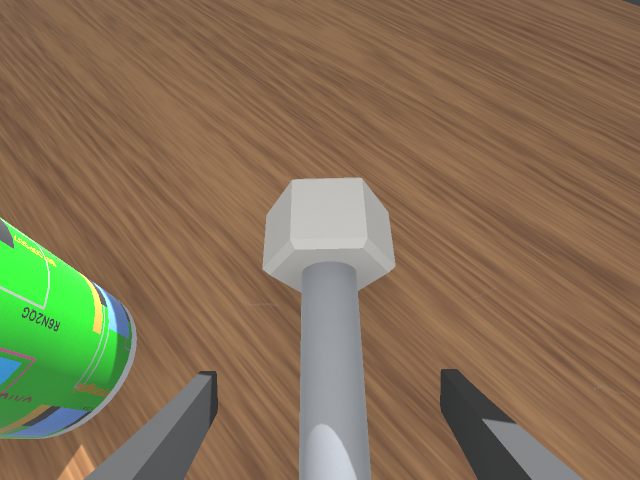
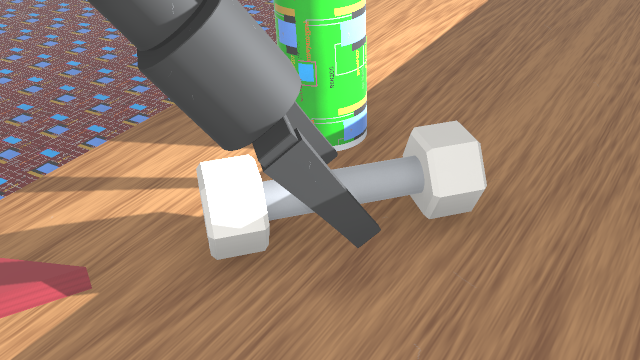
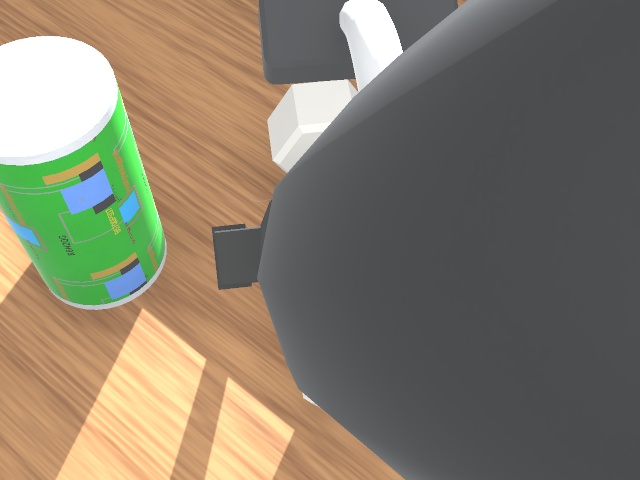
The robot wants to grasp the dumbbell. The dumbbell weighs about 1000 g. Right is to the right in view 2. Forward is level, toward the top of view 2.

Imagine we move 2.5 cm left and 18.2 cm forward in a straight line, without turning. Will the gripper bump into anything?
Yes
